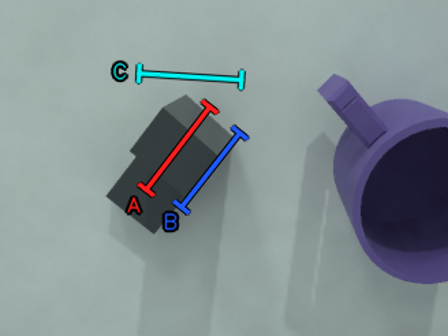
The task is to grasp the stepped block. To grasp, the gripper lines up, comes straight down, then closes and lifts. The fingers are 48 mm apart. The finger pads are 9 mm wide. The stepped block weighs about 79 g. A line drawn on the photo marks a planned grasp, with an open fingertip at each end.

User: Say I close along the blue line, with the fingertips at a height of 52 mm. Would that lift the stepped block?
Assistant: Yes.
